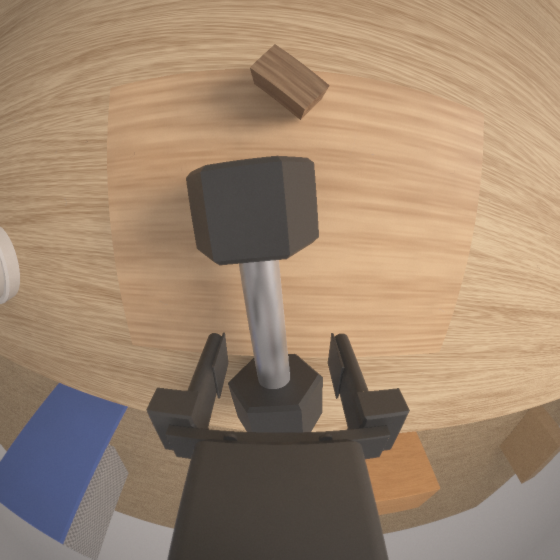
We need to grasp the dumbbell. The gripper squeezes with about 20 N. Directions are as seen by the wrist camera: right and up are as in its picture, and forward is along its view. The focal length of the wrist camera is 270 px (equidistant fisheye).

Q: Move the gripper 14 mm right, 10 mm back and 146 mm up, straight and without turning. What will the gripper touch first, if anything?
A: The dumbbell

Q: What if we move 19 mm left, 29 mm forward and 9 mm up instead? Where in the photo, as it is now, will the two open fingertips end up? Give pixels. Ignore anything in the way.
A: (208, 323) and (294, 325)

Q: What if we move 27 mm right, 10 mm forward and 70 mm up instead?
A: (274, 230) and (369, 232)

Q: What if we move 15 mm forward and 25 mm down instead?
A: (232, 379) and (323, 379)

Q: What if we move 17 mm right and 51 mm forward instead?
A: (262, 332) and (339, 331)

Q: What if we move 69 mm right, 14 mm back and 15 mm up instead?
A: (351, 327) and (444, 322)

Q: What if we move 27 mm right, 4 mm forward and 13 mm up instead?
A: (272, 325) and (370, 323)

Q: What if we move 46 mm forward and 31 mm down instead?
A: (239, 371) and (317, 371)

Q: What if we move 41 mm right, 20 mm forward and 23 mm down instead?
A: (295, 373) and (380, 369)
